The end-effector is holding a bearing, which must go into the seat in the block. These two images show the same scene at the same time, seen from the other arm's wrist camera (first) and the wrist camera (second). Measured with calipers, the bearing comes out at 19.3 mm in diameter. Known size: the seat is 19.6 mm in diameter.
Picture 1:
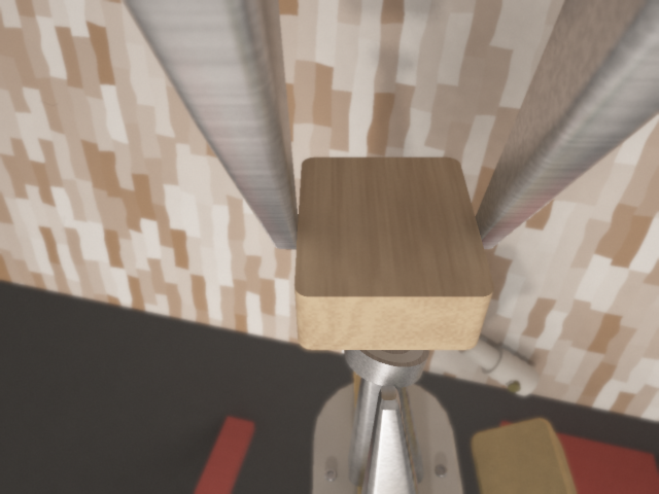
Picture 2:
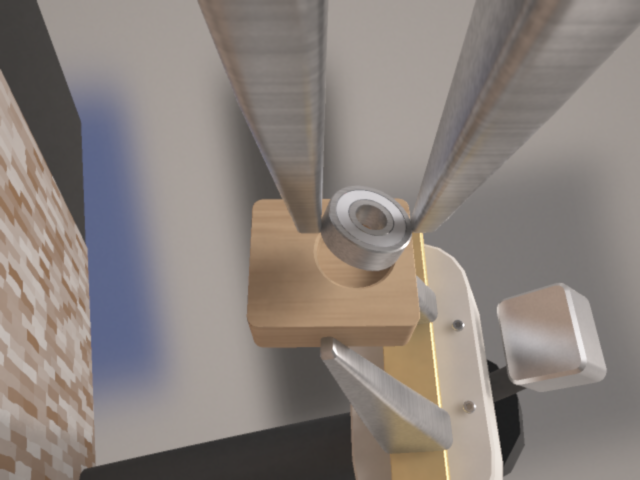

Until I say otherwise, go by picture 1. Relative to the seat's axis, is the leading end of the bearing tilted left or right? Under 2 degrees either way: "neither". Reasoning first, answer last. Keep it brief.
Leading end at x=389, y=339
10 mm back along its center line: x=379, y=372
If it were straight, that would be at x=386, y=363
The difference has a component of 6.8 px left
At about 4.11 px/mm, that's 6.8 / 4.11 = 1.7 mm
Its tail end leans asin(1.7 / 10) = 10° that way, so its leading end points right
=> Right

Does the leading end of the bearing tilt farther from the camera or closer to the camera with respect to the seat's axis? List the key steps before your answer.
Leading end at x=389, y=339
10 mm back along its center line: x=379, y=372
If it were straight, that would be at x=386, y=363
The difference has a component of 10.9 px closer to the camera
At about 3.47 px/mm, that's 10.9 / 3.47 = 3.1 mm
Its tail end leans asin(3.1 / 10) = 18° that way, so its leading end points farther from the camera
=> Farther

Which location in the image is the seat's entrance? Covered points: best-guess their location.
x=373, y=292

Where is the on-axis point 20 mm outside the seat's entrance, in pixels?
x=369, y=347

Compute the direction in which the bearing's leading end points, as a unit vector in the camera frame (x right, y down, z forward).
[0.21, -0.87, -0.45]

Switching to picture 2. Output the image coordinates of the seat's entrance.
x=355, y=251

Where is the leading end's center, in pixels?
x=361, y=235

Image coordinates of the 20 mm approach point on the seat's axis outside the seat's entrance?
x=360, y=210

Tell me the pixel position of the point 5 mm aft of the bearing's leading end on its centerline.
x=369, y=221

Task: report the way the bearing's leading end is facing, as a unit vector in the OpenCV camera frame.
[-0.29, 0.63, 0.72]

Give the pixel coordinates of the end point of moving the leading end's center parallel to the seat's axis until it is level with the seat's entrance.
x=356, y=267

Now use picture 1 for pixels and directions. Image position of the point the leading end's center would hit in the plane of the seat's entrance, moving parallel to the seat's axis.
x=395, y=292

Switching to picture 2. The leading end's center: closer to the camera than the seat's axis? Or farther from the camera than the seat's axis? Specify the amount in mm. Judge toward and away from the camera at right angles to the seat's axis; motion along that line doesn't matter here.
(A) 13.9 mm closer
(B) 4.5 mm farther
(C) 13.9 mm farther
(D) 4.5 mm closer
D

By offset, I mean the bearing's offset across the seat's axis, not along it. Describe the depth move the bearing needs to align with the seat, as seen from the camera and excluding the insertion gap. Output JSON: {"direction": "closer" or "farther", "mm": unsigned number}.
{"direction": "farther", "mm": 4.5}
